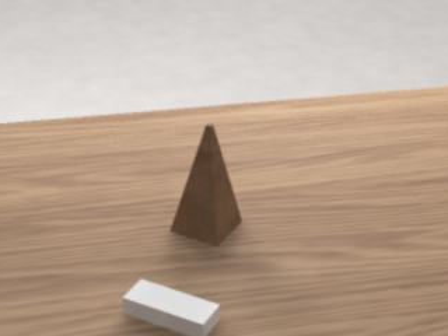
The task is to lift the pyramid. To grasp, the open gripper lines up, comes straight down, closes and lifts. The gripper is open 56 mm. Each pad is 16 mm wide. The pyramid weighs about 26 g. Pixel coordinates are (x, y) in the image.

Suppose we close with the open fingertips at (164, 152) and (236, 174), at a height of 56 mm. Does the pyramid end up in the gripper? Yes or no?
Yes
